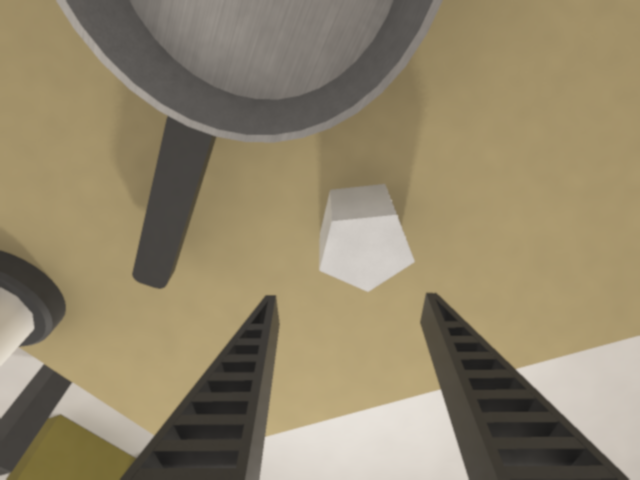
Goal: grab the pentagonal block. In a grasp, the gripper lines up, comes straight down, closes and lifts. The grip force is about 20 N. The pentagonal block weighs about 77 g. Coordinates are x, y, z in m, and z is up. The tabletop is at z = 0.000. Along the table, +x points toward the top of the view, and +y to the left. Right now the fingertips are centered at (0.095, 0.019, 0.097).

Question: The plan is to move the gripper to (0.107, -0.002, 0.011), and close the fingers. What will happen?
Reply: It's held firmly, and lifts cleanly.

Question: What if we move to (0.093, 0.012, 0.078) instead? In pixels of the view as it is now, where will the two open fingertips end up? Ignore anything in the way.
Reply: (297, 284) and (426, 282)

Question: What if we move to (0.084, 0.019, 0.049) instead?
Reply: (288, 261) and (397, 259)
